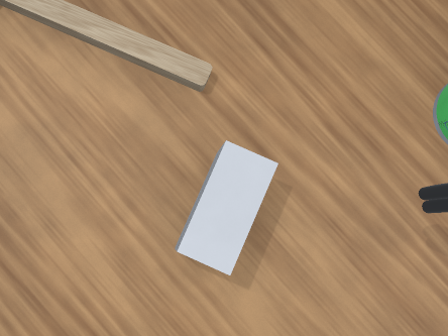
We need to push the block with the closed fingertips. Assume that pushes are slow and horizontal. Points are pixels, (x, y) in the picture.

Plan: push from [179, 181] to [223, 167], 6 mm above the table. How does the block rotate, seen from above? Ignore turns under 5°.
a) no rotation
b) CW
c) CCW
b
